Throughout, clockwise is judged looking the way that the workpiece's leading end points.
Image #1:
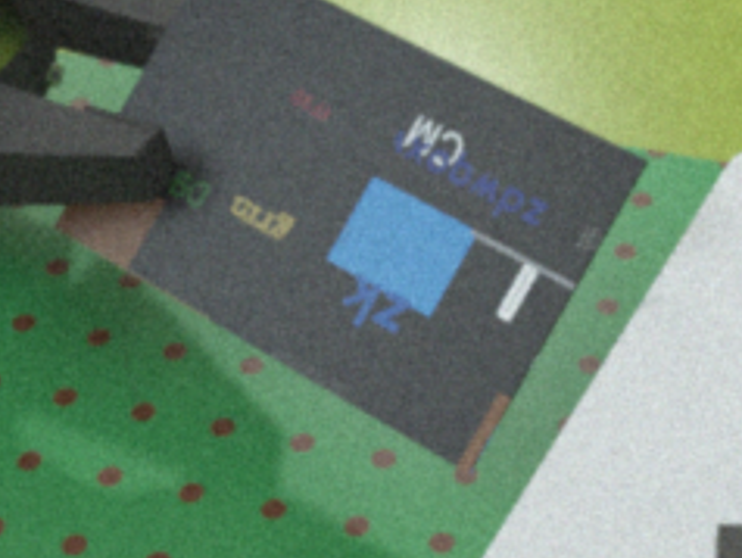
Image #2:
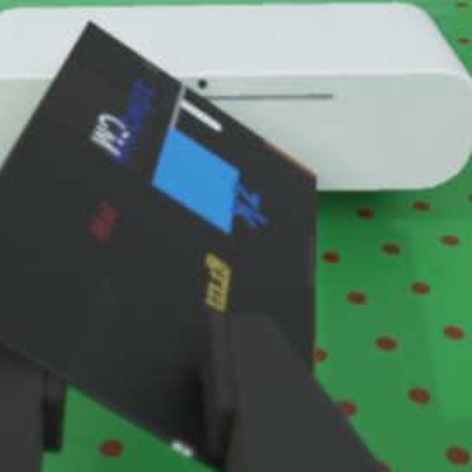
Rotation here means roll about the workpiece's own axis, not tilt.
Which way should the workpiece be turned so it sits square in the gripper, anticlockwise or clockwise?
Anticlockwise
